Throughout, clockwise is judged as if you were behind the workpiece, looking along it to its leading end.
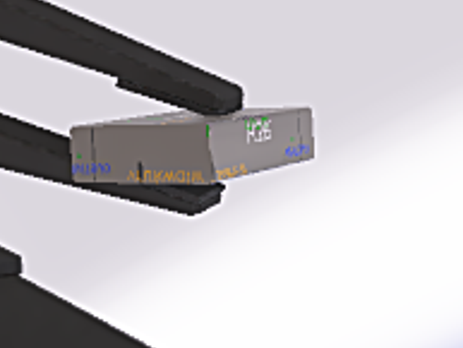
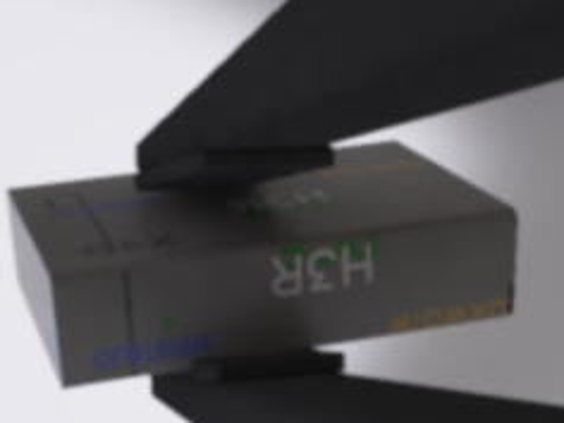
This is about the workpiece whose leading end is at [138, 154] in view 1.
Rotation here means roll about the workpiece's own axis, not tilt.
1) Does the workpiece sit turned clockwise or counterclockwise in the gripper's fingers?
Clockwise
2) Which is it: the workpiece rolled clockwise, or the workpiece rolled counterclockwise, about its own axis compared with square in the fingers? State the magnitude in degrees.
Clockwise, 19.3°
